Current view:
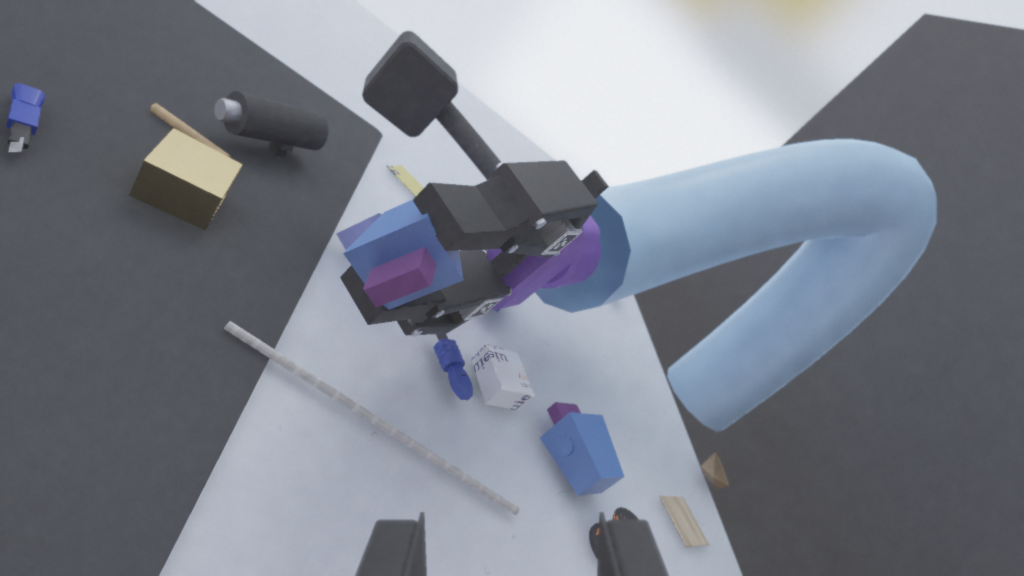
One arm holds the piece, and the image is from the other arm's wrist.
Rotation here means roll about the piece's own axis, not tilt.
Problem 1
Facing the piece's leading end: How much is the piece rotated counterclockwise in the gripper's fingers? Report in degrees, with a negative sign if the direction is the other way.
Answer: -22
